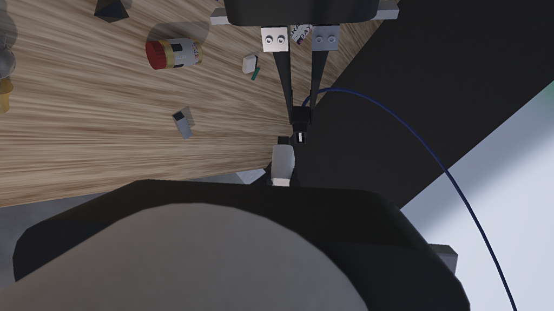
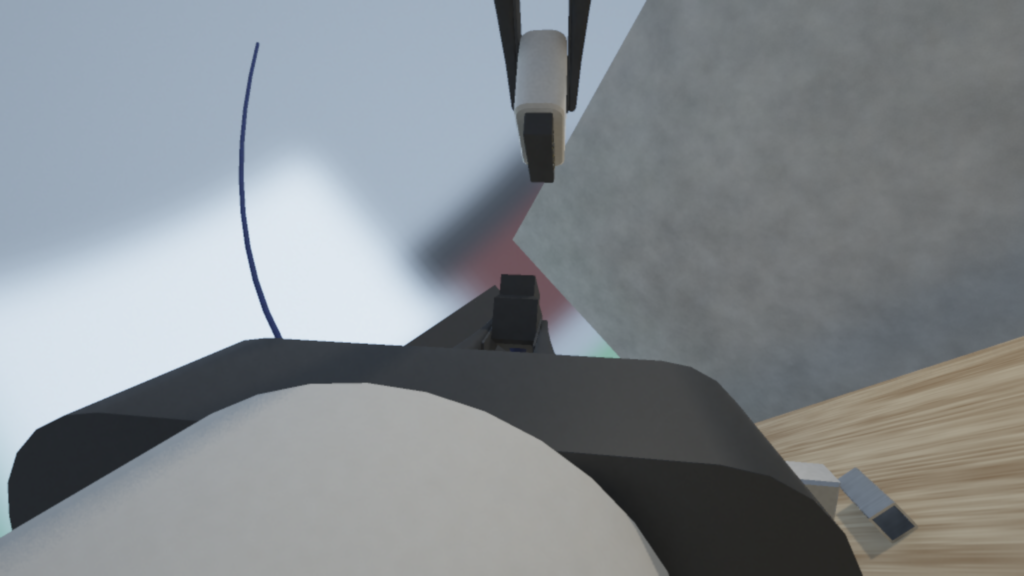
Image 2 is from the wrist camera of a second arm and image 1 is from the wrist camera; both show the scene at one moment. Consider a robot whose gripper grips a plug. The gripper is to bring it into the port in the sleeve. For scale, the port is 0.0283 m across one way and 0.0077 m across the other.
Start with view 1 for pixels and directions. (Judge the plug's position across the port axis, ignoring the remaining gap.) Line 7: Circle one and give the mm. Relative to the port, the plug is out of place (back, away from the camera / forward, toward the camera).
Forward, toward the camera, 51 mm
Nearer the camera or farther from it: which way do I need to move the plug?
Farther from it.
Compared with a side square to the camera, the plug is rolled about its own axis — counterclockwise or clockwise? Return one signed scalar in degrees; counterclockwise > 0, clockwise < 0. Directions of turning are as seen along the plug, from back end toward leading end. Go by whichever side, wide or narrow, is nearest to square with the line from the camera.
+6
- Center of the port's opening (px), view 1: (300, 138)
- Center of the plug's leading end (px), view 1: (285, 143)
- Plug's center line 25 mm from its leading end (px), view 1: (282, 178)
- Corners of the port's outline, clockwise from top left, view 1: (295, 132), (304, 132), (304, 143), (296, 143)
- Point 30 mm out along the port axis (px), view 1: (298, 170)
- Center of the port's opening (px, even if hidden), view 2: (522, 285)
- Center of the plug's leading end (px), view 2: (540, 161)
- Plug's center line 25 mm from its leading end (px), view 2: (544, 82)
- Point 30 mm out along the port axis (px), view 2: (526, 210)
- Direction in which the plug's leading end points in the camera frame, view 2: [-0.07, 0.98, -0.21]
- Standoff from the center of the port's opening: 24 mm
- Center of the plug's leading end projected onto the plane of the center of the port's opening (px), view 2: (535, 242)
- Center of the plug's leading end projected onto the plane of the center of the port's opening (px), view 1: (287, 112)
